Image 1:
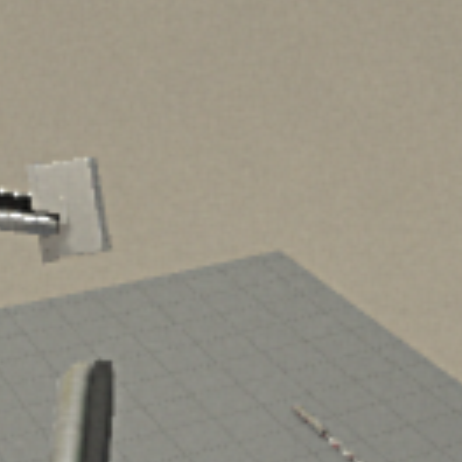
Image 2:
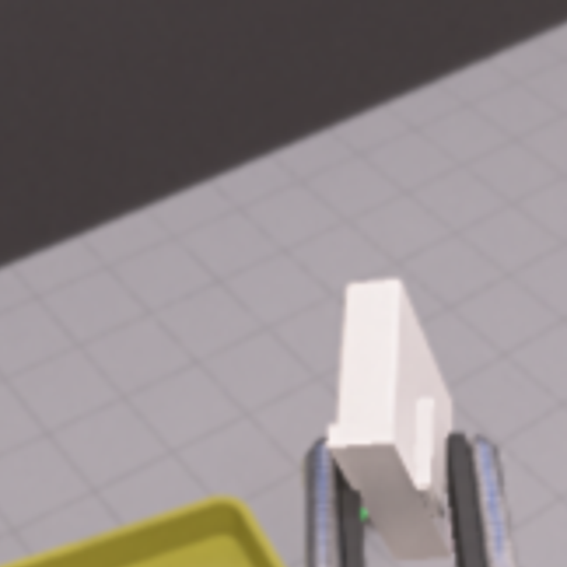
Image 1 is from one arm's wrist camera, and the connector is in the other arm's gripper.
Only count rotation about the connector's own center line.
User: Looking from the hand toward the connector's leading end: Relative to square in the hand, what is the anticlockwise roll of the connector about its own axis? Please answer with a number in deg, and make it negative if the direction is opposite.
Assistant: 17
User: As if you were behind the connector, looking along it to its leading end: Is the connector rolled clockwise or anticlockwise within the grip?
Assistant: Anticlockwise
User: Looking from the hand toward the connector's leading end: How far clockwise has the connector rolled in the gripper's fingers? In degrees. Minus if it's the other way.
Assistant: -17
